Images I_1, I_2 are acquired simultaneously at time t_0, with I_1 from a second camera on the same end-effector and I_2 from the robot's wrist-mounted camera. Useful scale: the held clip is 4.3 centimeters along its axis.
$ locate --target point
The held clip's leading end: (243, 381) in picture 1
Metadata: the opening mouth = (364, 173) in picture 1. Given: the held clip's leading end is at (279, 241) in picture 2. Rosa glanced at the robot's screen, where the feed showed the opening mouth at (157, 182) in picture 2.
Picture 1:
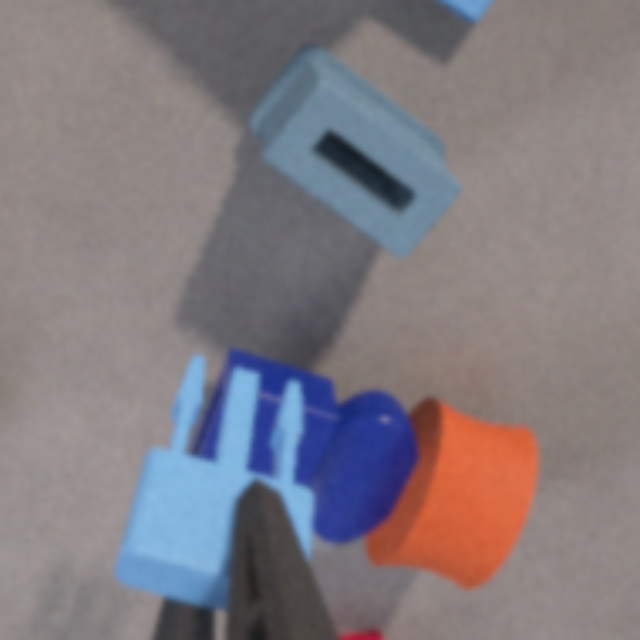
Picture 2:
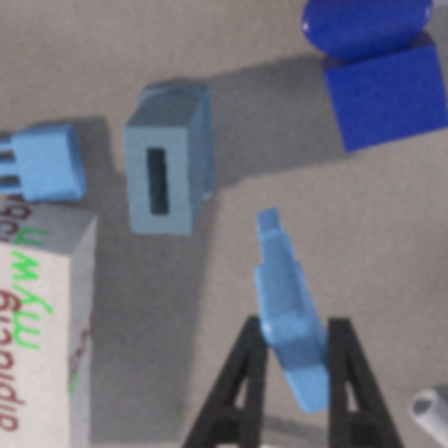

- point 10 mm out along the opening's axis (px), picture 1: (372, 190)
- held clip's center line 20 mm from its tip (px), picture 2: (289, 292)

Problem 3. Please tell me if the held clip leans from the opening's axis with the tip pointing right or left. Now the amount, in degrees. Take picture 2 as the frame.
8° left

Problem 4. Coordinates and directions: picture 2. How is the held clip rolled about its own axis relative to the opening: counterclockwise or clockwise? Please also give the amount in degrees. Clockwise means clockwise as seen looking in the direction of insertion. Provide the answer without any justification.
21° counterclockwise
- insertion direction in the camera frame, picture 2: [0.04, -0.47, 0.88]
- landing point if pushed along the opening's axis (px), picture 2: (283, 190)
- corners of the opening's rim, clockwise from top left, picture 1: (329, 127), (418, 194), (399, 218), (309, 152)
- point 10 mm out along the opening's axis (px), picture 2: (149, 199)

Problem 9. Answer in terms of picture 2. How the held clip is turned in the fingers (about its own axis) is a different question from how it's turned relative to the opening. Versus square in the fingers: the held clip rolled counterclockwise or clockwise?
counterclockwise
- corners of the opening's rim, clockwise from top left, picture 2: (145, 147), (165, 147), (170, 215), (150, 215)
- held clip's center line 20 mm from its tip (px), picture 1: (229, 466)
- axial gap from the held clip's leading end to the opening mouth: 25.8 mm
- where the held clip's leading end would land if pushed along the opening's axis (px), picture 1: (243, 311)
